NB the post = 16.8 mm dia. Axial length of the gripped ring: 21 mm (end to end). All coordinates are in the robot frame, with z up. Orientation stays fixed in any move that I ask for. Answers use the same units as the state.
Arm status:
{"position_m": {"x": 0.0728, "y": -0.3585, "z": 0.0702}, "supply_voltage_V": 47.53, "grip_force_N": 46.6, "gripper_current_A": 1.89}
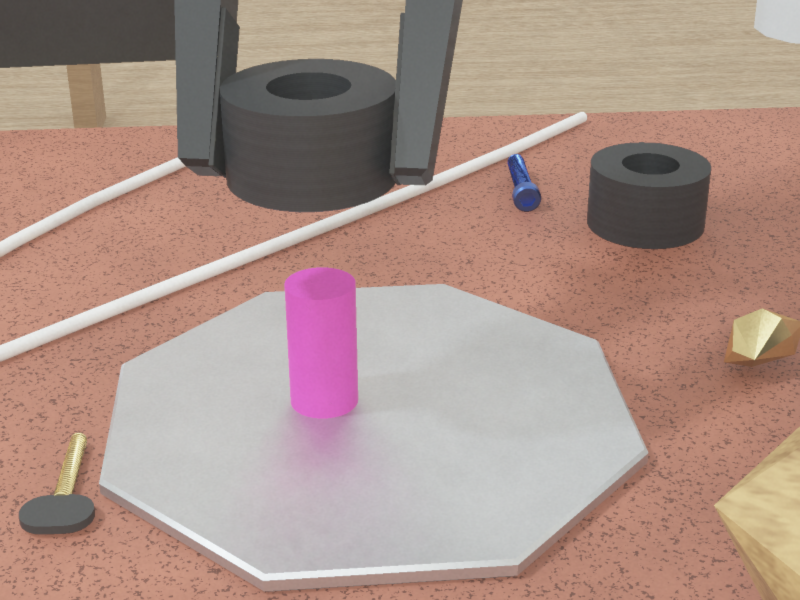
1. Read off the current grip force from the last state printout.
46.6 N
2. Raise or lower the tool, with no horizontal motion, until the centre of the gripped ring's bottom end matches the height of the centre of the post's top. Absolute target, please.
{"x": 0.0728, "y": -0.3585, "z": 0.0402}
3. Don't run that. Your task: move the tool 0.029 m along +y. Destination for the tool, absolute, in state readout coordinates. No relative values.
{"x": 0.0728, "y": -0.3295, "z": 0.0702}
